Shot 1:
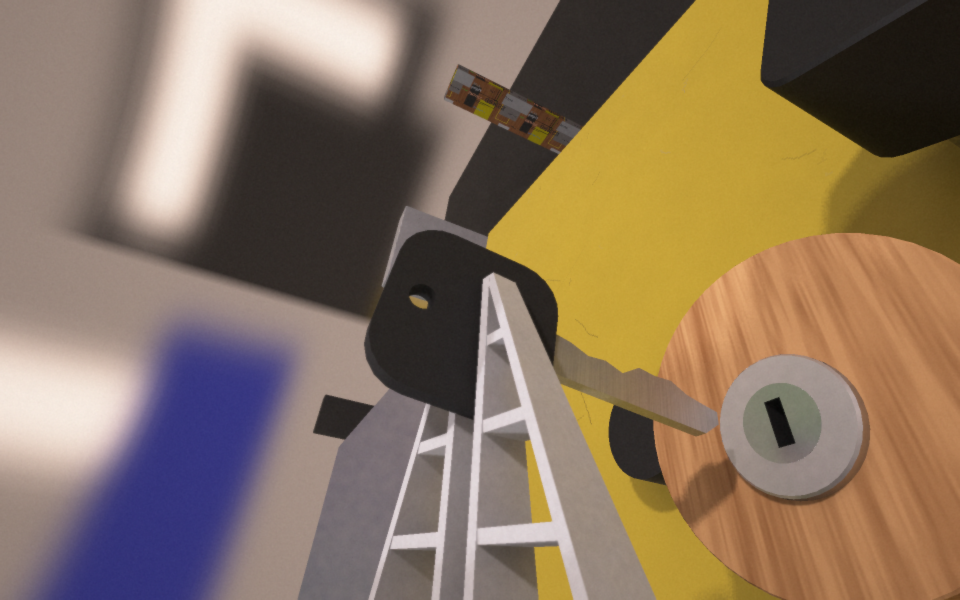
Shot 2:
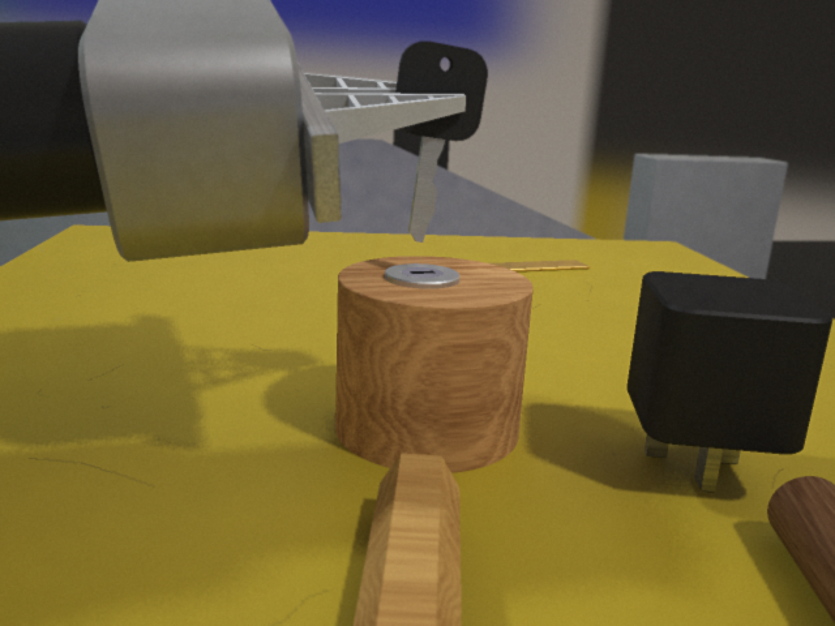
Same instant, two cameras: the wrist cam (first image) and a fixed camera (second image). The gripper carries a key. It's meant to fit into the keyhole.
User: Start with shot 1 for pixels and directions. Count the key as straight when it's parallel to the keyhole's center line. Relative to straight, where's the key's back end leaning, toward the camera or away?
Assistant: It's leaning away from the camera.

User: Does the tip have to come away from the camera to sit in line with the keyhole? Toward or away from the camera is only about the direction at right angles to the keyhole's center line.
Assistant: no

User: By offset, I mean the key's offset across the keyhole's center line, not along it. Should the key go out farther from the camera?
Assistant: No

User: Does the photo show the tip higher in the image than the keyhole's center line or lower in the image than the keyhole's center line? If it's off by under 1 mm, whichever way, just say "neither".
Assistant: lower

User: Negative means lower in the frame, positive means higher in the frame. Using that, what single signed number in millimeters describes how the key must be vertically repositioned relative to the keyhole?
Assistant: +2.9 mm

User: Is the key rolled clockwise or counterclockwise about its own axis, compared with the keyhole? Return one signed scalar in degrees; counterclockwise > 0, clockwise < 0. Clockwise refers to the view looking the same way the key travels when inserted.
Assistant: -2
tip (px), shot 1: (712, 420)
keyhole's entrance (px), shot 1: (779, 422)
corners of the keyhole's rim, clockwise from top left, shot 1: (764, 402), (779, 396), (795, 443), (779, 448)
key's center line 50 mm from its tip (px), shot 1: (442, 310)
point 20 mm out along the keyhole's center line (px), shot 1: (687, 393)
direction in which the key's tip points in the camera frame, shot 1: [0.90, 0.38, 0.22]
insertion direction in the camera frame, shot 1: [0.91, 0.30, 0.30]
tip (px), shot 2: (418, 241)
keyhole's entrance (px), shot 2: (422, 272)
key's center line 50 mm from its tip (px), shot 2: (443, 76)
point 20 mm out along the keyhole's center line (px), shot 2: (425, 208)
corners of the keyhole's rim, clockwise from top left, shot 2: (409, 271), (433, 270), (436, 273), (411, 274)
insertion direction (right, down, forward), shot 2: [-0.05, 0.95, 0.30]
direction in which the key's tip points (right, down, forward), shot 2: [-0.15, 0.96, 0.24]
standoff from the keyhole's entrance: 8.6 mm
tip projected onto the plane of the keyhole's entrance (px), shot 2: (417, 268)
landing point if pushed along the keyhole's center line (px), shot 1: (749, 430)

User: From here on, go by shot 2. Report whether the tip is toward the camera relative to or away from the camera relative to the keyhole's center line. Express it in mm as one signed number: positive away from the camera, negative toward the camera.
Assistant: 5.4

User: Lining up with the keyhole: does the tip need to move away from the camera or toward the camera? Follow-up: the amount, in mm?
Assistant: toward, 5.4 mm

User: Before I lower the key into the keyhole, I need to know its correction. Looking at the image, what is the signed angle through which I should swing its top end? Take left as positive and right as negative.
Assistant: 6°
